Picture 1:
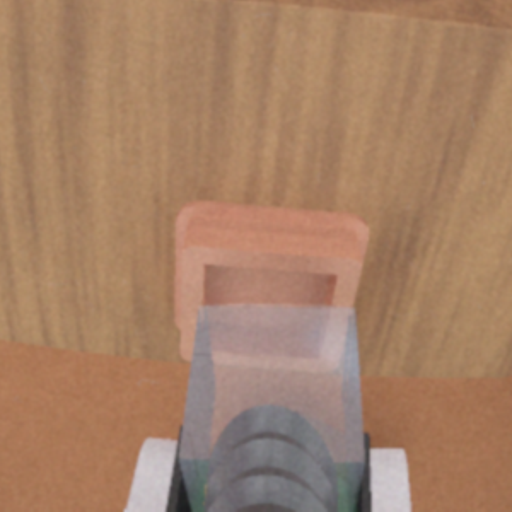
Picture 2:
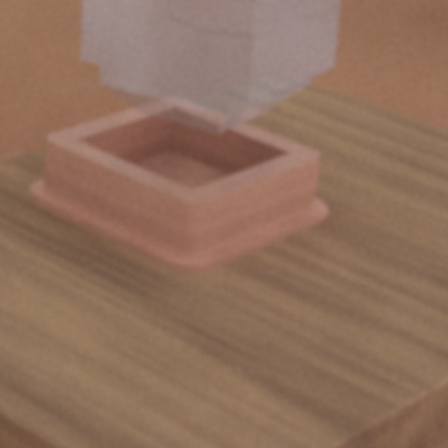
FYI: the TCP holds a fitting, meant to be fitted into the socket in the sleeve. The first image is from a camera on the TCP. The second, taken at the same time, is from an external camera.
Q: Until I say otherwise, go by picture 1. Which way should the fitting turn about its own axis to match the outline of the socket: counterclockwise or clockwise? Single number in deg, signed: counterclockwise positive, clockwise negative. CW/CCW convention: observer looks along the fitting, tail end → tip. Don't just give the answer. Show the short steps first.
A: Across its tip, its midline runs from x=240, y=328 to x=317, y=329
Matched to the socket, that would run from x=240, y=325 to x=317, y=332
So it's rolled about 6° counterclockwise
=> -6

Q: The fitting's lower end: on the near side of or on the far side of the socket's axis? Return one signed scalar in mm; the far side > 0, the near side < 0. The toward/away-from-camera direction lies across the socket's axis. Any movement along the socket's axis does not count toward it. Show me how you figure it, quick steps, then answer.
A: Picture 1: tip at x=278, y=329, socket at x=265, y=315
Picture 2: tip at x=203, y=112, socket at x=182, y=146
Let g be the gap along the axis, d the offset away from picture 1's camera, and s the offset to the right in picture 1
s ≈ 2.3 mm
In picture 1 it looks 2.3 mm out along the axis: 0.73 g + 0.68 d - 0.01 s = 2.3
In picture 2 it looks 2.4 mm across the axis (right is positive): -0.83 d - 0.56 s = 2.4
Solving: g = 7.3 mm, d = -4.4 mm
=> -4.4

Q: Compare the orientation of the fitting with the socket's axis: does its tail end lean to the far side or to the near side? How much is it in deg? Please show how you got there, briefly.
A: Tip at x=278, y=329
30 mm back along its center line: x=273, y=489
If it were straight, that would be at x=277, y=485
The difference has a component of 5.1 px to the far side
At about 3.4 px/mm, that's 5.1 / 3.4 = 1.5 mm
Its tail end leans asin(1.5 / 30) = 3° that way, so its tip points to the near side
=> Far side, 3°
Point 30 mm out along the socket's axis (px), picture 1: x=261, y=457
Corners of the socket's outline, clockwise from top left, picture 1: x=204, y=263, x=338, y=274, x=319, y=359, x=200, y=350
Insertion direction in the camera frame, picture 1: [0.01, -0.50, 0.87]
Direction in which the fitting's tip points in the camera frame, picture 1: [0.02, -0.54, 0.84]
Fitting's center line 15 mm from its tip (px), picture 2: x=210, y=12
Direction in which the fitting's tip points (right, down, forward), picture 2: [-0.01, 0.95, 0.33]
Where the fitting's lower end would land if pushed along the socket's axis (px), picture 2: x=198, y=159
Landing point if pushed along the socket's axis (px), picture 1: x=279, y=298

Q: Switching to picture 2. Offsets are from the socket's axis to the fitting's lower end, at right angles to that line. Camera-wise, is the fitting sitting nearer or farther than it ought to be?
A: nearer

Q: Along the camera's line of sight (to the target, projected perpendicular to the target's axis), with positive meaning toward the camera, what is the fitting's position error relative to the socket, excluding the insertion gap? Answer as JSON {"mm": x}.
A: {"mm": 4.4}
